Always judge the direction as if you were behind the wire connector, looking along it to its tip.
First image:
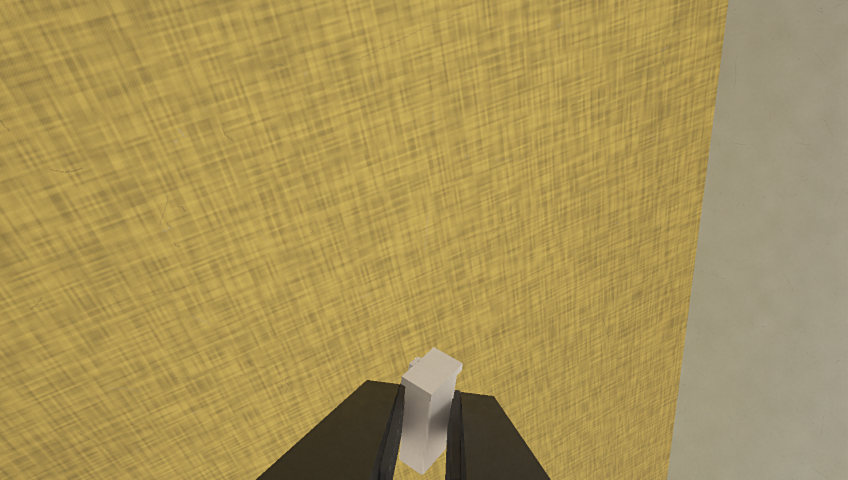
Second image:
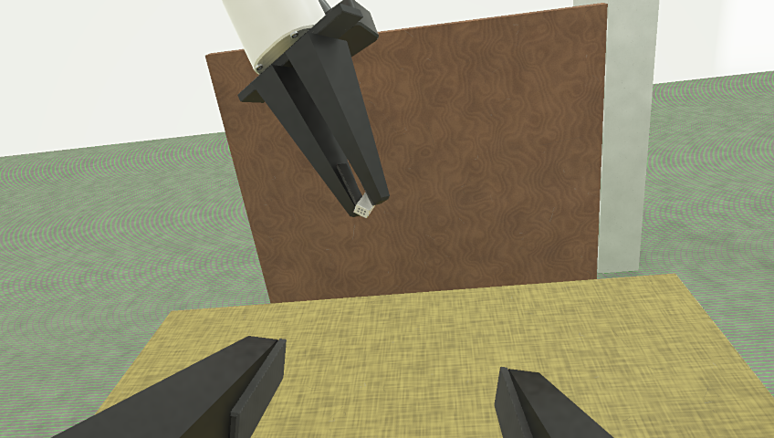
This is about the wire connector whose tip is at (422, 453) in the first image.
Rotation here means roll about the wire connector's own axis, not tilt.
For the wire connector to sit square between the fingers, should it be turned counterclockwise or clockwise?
counterclockwise
